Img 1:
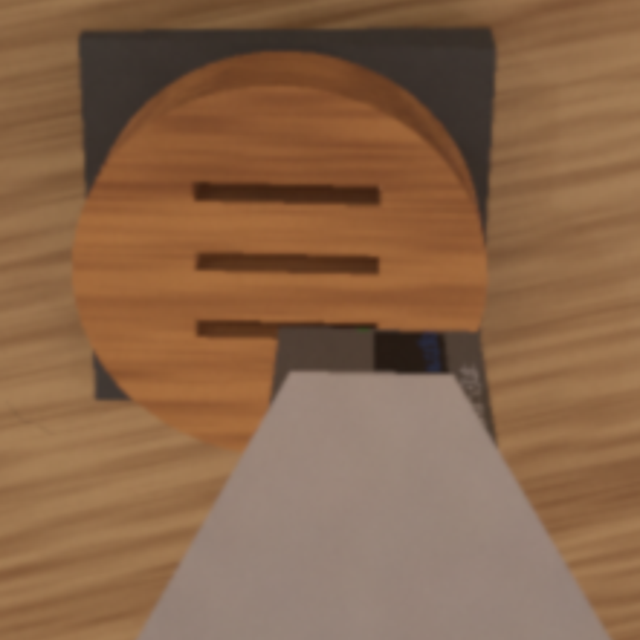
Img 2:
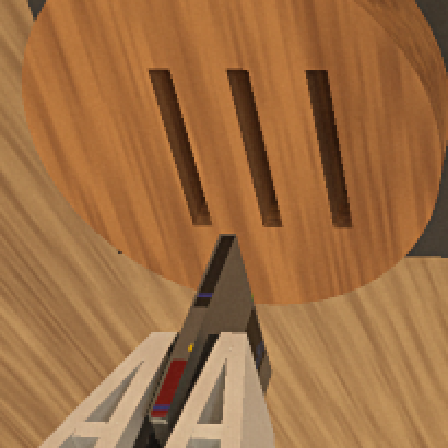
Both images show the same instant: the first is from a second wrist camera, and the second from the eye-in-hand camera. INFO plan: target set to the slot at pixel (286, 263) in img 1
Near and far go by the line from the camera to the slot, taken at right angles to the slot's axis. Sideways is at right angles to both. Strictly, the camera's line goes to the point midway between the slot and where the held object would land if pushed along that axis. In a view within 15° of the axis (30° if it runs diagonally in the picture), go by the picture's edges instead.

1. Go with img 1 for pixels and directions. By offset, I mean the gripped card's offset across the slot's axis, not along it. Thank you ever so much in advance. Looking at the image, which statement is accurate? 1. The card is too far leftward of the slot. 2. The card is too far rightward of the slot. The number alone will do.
2
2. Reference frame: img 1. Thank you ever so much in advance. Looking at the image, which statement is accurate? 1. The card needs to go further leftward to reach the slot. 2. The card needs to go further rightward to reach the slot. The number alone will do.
1
